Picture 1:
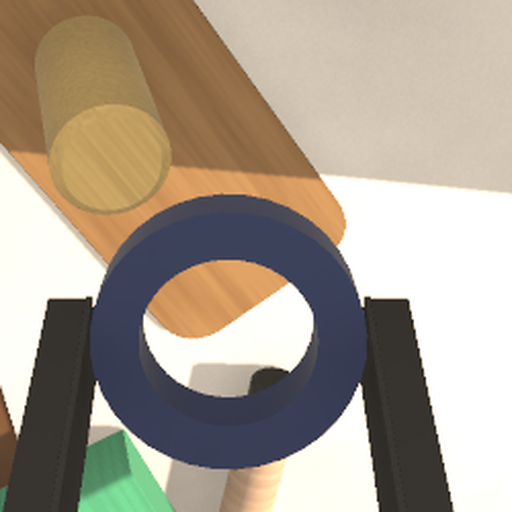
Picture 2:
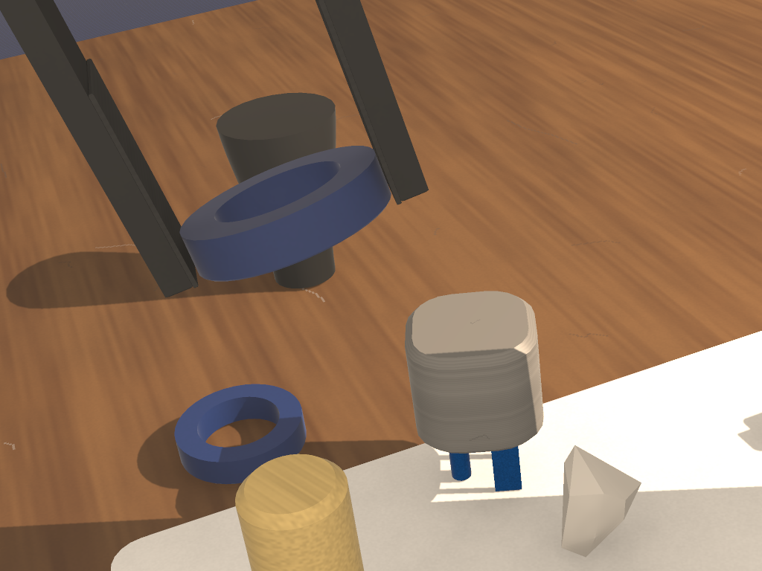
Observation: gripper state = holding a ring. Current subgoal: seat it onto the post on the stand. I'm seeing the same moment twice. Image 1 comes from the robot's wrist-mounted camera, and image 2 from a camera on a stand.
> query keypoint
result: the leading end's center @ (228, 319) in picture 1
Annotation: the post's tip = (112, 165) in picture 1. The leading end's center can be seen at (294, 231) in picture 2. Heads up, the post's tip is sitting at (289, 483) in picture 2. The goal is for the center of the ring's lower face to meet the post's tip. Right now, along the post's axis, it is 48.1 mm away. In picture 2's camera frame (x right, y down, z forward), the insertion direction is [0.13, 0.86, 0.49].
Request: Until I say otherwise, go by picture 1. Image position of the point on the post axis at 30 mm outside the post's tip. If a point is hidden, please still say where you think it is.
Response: (137, 260)

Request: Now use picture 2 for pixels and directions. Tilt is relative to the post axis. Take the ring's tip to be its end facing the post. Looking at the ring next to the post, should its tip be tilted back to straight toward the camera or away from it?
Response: Its tip should be tilted back away from the camera.

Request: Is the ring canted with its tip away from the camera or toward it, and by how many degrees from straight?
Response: Tip toward the camera, 11°

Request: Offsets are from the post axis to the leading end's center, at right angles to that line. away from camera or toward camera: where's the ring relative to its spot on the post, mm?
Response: away from camera, 1 mm

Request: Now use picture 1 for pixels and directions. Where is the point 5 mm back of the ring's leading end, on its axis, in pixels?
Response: (228, 336)

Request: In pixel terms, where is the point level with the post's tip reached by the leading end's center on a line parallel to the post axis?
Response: (167, 154)

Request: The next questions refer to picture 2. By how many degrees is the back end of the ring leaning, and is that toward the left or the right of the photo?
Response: 12°, toward the left.

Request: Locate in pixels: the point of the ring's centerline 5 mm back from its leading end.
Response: (282, 203)

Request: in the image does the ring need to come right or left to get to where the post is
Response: left

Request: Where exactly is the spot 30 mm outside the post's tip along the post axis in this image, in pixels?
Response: (259, 342)

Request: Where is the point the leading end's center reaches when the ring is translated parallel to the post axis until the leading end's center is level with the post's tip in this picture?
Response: (339, 468)
